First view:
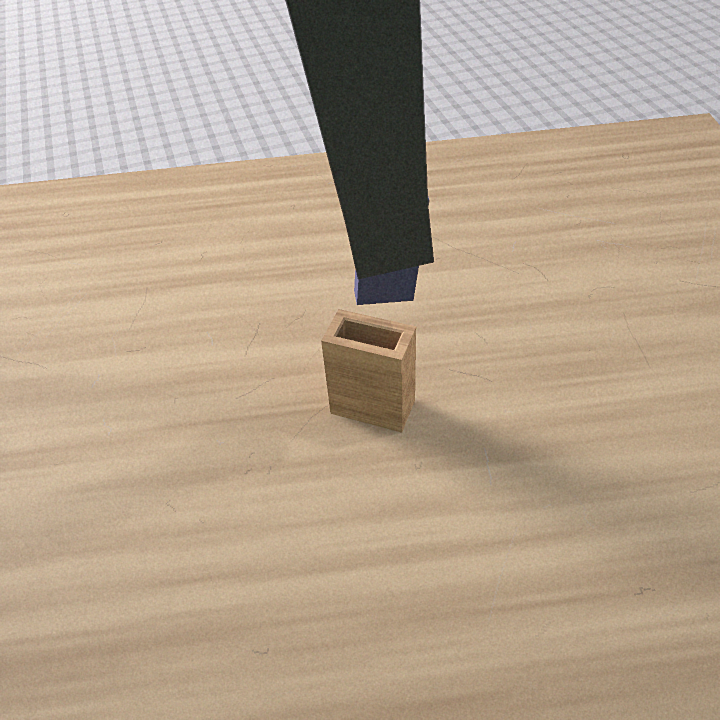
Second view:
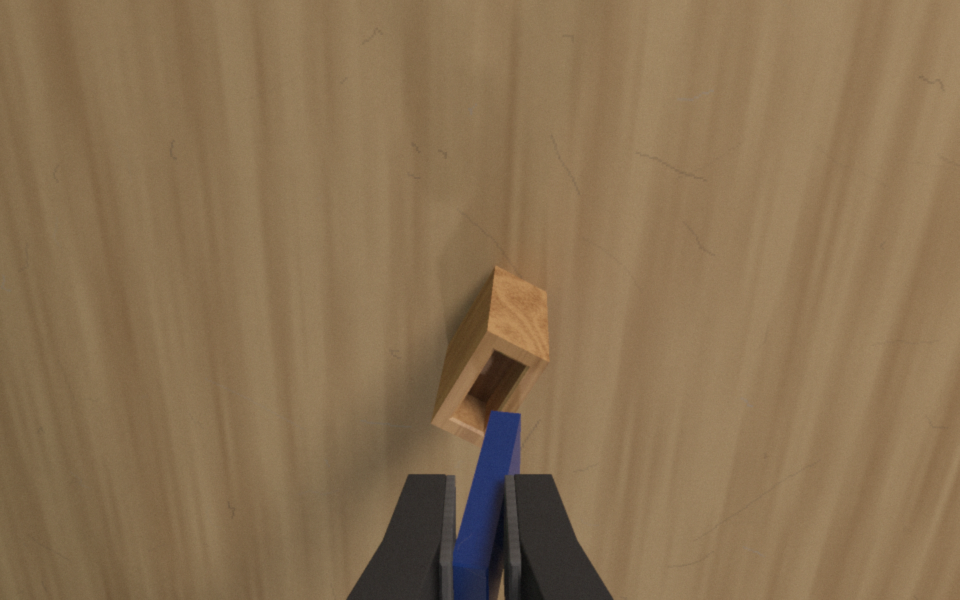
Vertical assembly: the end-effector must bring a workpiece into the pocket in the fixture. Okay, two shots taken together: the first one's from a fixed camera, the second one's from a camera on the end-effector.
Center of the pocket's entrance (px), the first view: (368, 333)
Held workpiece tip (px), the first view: (383, 296)
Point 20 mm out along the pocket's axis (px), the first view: (366, 282)
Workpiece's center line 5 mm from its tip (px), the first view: (384, 284)
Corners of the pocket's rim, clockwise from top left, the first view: (344, 318), (402, 331), (394, 349), (335, 335)
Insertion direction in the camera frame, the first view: [0.05, 0.67, 0.74]
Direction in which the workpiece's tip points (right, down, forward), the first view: [-0.04, 0.59, 0.80]
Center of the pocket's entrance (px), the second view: (488, 393)
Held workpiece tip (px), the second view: (506, 445)
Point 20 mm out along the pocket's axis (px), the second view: (482, 451)
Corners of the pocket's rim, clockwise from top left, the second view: (494, 351), (526, 367), (483, 433), (452, 418)
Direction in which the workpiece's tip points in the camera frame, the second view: [0.17, -0.47, 0.87]
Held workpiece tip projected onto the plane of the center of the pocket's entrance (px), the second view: (507, 416)
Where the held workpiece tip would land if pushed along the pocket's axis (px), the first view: (384, 321)

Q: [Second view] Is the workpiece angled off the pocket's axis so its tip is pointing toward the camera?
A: Yes

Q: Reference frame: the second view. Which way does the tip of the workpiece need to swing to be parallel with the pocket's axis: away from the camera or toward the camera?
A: Away

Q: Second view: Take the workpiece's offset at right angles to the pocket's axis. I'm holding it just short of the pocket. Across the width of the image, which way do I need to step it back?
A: To the left.

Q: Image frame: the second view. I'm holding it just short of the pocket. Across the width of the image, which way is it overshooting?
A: To the right.

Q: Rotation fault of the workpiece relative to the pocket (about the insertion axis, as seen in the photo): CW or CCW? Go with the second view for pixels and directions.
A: CCW

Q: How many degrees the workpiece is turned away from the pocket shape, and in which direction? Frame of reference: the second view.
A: 28.4° counterclockwise

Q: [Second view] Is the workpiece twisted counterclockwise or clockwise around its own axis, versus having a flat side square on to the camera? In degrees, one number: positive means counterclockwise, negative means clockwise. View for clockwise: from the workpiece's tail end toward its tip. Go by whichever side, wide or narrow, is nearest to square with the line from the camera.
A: 9.8

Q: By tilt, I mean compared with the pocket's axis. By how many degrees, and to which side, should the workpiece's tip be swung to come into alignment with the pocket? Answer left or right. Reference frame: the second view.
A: 6.1 degrees, left

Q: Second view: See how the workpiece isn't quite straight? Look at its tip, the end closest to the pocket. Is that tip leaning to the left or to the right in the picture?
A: Right

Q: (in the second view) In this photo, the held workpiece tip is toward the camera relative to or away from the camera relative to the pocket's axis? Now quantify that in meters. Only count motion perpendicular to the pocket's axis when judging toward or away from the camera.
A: Away, 0.005 m

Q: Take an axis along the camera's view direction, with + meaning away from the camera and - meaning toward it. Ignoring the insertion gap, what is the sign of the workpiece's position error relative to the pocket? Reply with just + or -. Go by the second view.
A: +
